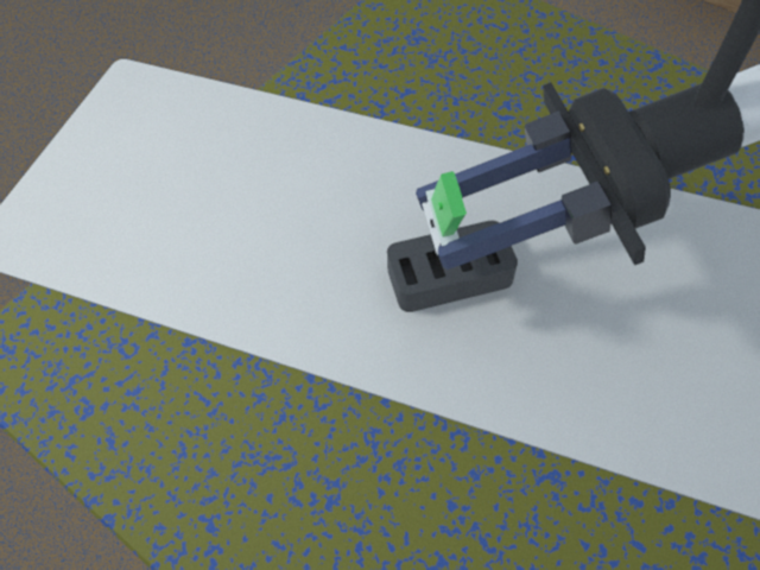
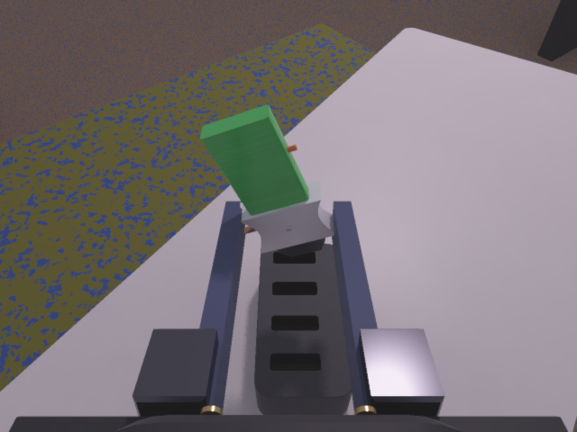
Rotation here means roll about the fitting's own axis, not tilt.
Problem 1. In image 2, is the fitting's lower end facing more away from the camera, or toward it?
Away
